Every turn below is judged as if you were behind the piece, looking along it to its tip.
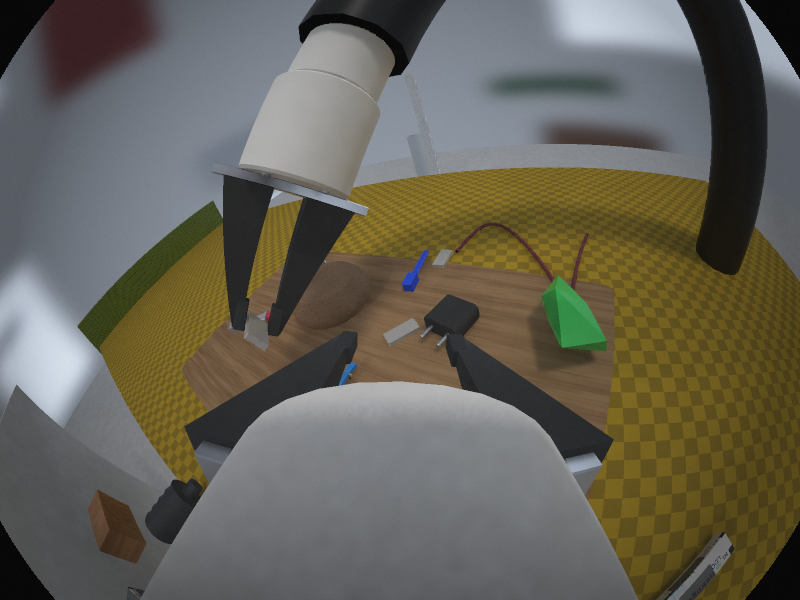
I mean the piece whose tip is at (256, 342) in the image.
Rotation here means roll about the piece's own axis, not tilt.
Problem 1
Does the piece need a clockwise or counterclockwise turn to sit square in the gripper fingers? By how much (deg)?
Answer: 26° clockwise
